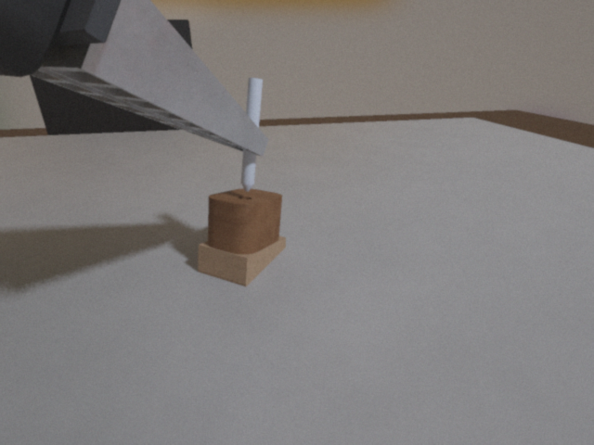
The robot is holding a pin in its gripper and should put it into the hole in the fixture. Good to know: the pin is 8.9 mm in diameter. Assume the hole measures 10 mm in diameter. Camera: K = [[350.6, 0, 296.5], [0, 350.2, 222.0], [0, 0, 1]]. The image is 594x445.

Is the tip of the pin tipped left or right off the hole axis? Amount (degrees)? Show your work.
Tip at x=246, y=191
50 mm back along its center line: x=252, y=114
If it were straight, that would be at x=250, y=114
The difference has a component of 1.9 px right
At about 1.58 px/mm, that's 1.9 / 1.58 = 1.2 mm
Its back end leans asin(1.2 / 50) = 1° that way, so its tip points left
Answer: 1° left
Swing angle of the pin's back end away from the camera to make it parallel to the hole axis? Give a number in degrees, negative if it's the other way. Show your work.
If it were straight, the pin would be seen about 79° from end-on
It's seen about 78° from end-on
Its back end leans 79 - 78 = 1° closer to the camera, so its tip points farther from the camera
Answer: +1
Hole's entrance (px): x=244, y=198
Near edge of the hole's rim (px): x=244, y=199
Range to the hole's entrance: 24.3 cm
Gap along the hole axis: 5.1 mm
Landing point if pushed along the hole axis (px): x=246, y=198
